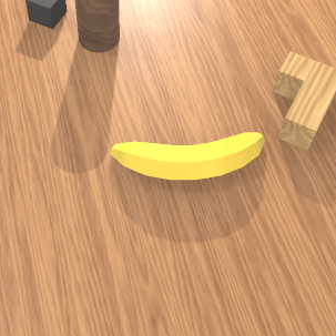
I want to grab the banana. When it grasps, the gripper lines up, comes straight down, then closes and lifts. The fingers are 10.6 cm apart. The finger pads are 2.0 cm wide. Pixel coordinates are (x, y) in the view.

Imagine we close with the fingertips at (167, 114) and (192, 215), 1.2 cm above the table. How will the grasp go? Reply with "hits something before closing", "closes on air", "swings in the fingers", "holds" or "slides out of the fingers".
holds
